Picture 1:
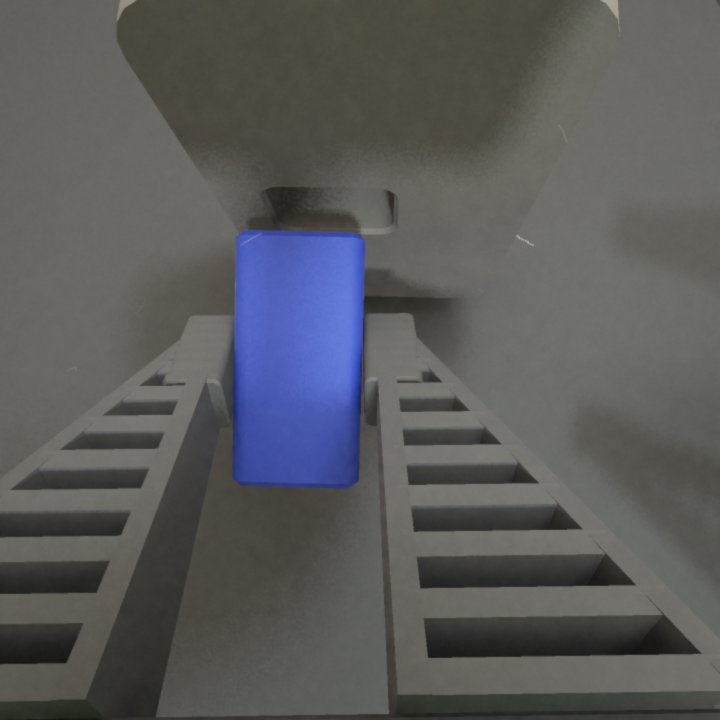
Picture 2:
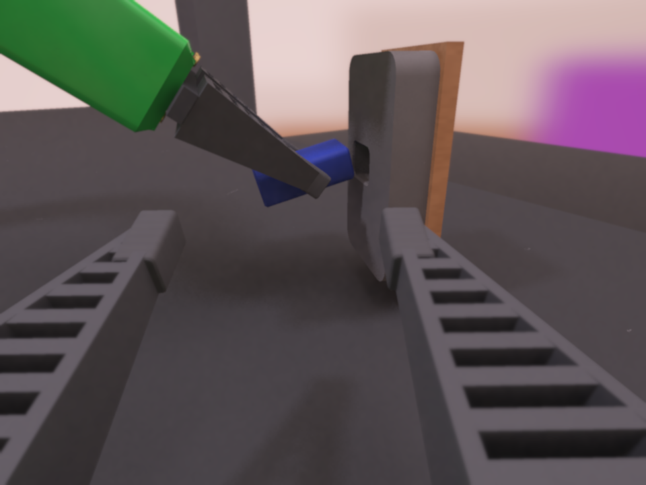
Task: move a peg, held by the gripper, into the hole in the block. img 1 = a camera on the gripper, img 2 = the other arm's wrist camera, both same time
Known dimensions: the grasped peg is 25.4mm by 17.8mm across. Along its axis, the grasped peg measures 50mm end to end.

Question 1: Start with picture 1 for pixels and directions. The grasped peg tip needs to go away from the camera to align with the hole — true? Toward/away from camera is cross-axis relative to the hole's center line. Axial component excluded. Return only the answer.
Yes
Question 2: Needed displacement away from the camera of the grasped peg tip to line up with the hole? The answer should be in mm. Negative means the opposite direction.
1.2
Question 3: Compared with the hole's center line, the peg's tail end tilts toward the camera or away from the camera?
Away
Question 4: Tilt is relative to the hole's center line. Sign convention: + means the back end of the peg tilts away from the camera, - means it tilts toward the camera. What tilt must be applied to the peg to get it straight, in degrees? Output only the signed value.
-14
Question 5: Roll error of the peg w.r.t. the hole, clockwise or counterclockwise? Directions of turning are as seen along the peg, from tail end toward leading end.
Clockwise
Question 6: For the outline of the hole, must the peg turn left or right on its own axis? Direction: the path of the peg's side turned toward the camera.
Left
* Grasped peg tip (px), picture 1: (304, 238)
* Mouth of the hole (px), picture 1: (332, 212)
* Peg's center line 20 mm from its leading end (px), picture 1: (302, 335)
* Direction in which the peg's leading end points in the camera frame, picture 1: [0.03, -1.00, -0.04]
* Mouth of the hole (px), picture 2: (360, 162)
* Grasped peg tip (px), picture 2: (345, 157)
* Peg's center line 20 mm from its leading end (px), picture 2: (310, 168)
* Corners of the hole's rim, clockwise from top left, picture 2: (353, 141), (369, 149), (368, 185), (352, 173)
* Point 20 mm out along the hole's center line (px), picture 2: (324, 165)
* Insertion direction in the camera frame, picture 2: [0.97, -0.11, 0.21]
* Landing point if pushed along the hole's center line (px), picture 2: (357, 156)
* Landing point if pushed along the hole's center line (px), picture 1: (306, 207)
